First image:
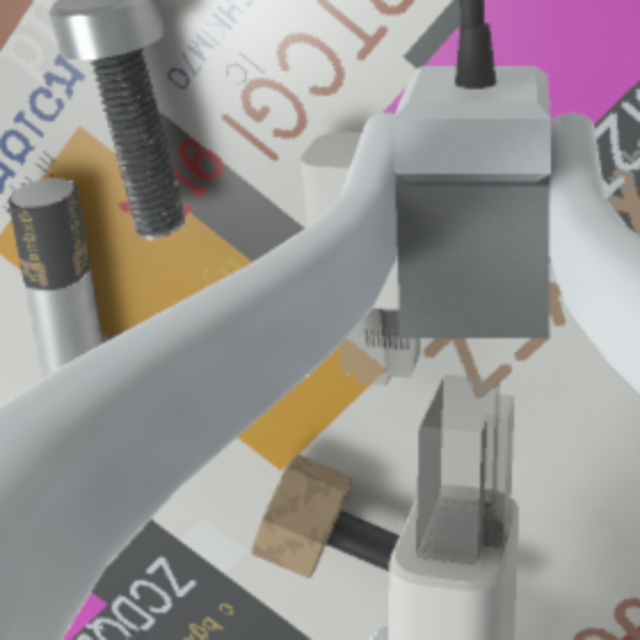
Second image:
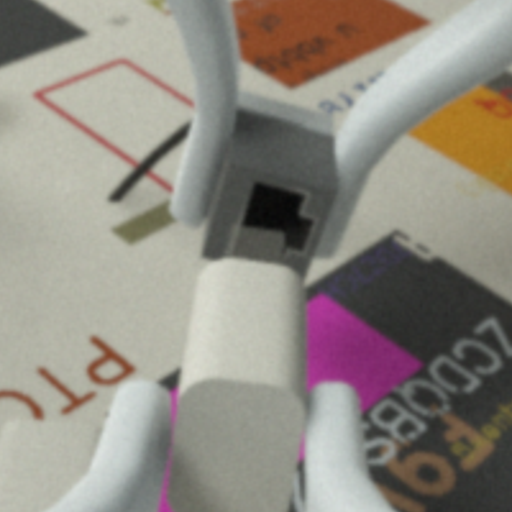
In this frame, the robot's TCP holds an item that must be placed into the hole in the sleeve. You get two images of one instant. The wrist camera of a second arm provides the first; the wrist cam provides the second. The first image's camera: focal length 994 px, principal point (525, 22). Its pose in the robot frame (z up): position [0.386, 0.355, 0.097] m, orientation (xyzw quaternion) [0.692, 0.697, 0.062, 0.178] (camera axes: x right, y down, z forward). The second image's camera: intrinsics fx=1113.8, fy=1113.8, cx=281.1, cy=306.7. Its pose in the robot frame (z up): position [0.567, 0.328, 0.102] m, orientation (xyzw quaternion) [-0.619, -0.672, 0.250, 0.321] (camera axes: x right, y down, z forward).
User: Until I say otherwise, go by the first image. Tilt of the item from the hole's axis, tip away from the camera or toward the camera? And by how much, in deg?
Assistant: 6 deg away

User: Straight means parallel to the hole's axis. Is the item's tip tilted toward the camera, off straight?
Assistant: No.

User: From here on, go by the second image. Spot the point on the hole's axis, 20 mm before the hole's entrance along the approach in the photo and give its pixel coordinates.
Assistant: (264, 311)

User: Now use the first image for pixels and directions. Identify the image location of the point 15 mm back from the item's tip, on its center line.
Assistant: (457, 529)

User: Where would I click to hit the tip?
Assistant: (461, 400)

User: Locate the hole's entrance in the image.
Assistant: (478, 300)

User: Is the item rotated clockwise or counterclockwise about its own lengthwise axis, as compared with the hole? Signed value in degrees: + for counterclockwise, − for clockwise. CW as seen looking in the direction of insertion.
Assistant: +8

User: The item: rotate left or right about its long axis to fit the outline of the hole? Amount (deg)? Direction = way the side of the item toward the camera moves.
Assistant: 8 deg right

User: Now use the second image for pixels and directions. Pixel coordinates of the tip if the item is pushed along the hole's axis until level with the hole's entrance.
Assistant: (254, 221)

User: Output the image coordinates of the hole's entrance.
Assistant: (267, 225)

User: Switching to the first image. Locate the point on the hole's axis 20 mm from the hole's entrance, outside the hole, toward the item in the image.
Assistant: (480, 465)

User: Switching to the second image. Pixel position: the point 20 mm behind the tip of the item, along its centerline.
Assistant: (243, 351)

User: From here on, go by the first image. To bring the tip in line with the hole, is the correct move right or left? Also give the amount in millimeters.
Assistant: 1.9 mm right

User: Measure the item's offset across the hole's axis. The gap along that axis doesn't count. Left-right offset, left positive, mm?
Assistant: 1.9 mm

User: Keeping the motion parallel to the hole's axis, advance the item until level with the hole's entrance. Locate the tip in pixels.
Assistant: (460, 300)

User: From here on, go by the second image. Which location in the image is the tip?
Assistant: (251, 269)

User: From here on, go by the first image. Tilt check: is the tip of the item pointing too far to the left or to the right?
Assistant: right

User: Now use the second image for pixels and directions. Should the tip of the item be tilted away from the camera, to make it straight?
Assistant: No
